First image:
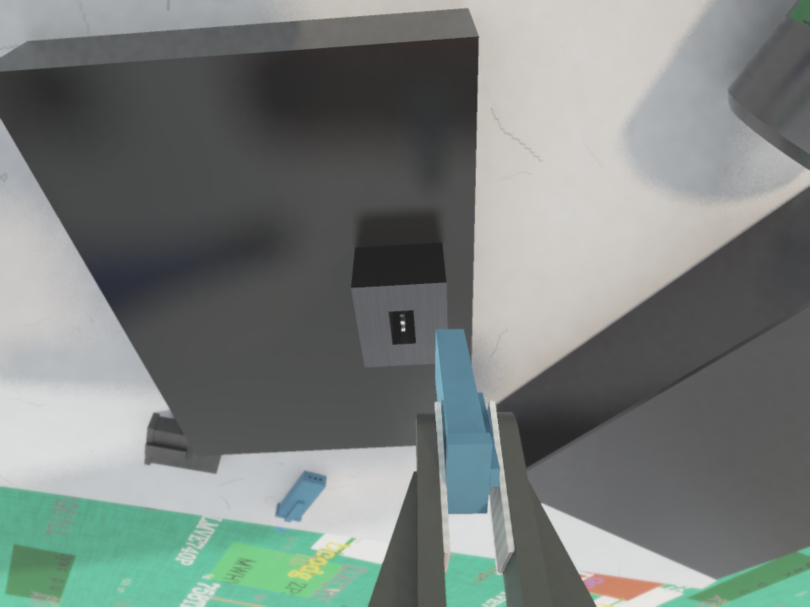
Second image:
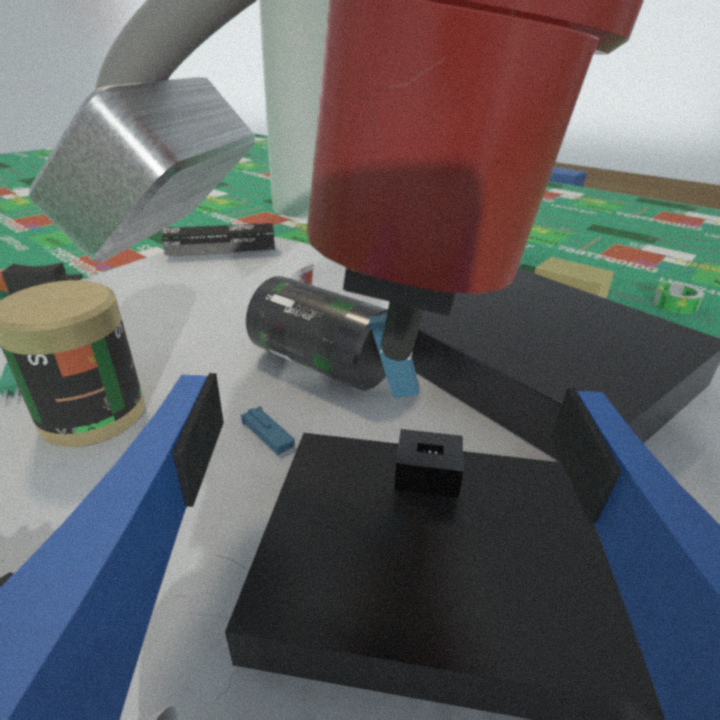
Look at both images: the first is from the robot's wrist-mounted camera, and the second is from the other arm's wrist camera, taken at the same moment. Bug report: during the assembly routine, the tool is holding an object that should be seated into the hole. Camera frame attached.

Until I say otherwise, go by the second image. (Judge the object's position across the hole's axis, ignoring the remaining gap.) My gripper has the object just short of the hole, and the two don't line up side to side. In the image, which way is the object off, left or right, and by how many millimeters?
Left, 10 mm
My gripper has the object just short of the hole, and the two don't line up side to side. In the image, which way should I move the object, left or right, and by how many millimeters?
Right, 10 mm
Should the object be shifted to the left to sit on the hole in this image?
No
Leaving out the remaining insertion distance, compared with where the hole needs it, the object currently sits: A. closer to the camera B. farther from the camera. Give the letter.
B
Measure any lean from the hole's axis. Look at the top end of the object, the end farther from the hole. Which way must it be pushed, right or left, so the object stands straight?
Right
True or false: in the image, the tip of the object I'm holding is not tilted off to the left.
True
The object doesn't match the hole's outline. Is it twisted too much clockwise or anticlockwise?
clockwise
